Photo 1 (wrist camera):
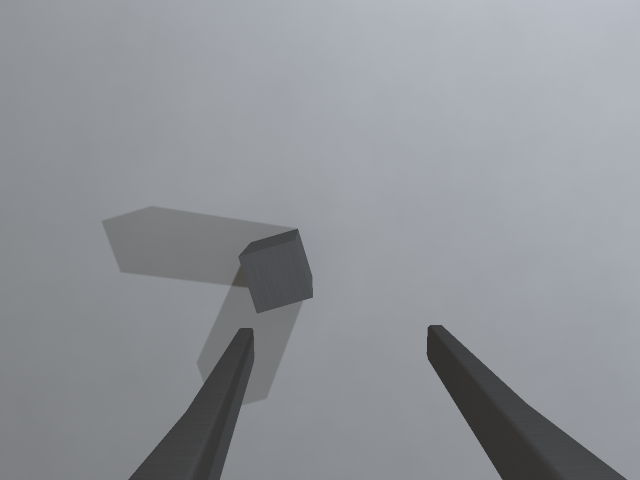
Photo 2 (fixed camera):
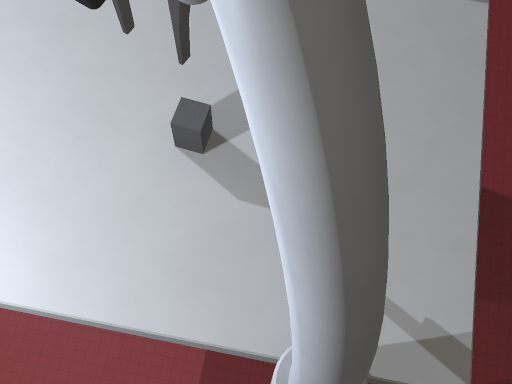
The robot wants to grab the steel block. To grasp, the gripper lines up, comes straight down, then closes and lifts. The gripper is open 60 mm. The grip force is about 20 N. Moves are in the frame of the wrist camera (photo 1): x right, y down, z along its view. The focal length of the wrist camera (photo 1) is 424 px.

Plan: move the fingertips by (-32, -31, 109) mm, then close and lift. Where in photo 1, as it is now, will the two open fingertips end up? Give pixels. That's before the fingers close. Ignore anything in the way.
(229, 248) and (329, 247)

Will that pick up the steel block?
Yes.
